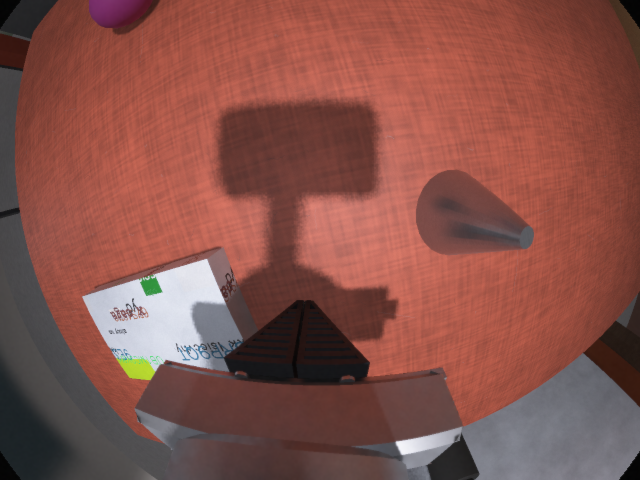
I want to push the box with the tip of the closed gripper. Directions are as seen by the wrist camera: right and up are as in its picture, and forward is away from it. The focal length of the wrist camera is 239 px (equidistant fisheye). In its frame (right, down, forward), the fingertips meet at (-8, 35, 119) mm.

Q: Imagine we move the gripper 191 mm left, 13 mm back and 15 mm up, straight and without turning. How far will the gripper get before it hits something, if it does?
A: About 31 mm
